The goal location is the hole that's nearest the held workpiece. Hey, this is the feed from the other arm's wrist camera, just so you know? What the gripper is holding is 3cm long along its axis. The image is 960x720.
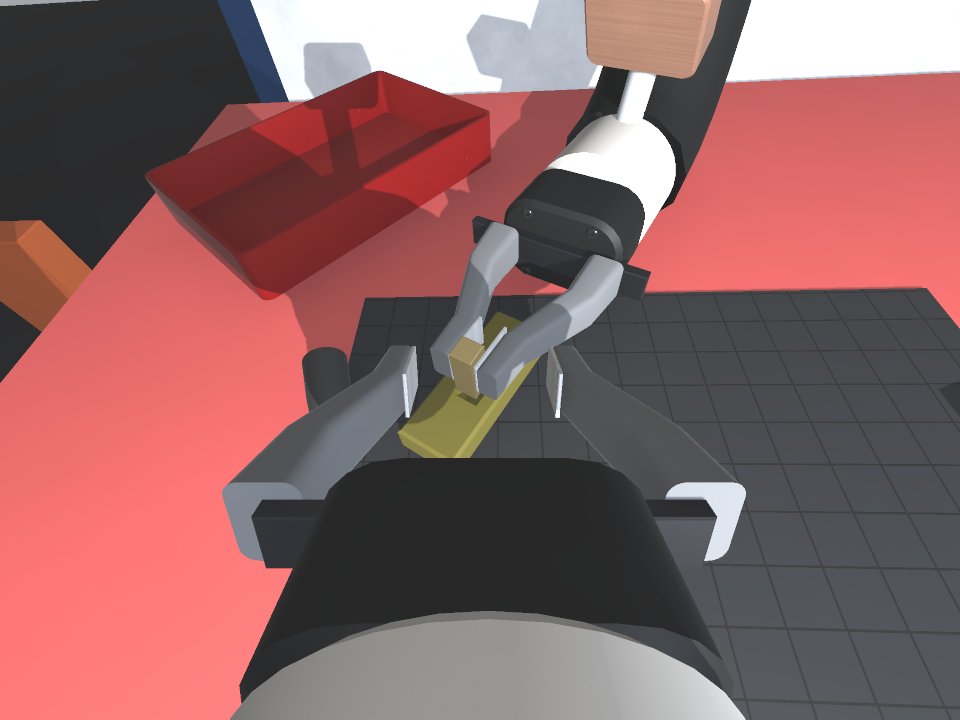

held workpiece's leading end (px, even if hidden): (472, 385)
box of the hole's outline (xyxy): [456, 378, 489, 406]
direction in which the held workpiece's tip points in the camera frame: [0.06, 0.53, 0.85]
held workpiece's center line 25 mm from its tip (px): (467, 356)

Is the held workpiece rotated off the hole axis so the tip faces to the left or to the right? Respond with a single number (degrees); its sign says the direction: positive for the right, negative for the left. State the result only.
1.1
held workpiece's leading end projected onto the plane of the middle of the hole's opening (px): (473, 392)
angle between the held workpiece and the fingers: 94.9°
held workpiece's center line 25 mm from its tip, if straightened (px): (468, 352)
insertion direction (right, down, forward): [0.05, 0.59, 0.80]
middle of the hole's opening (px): (472, 391)
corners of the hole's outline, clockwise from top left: (469, 378), (489, 388), (476, 406), (456, 395)

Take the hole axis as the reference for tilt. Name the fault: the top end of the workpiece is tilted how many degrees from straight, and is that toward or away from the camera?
4.3 degrees toward the camera

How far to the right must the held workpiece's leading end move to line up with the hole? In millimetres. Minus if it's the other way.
-0.1
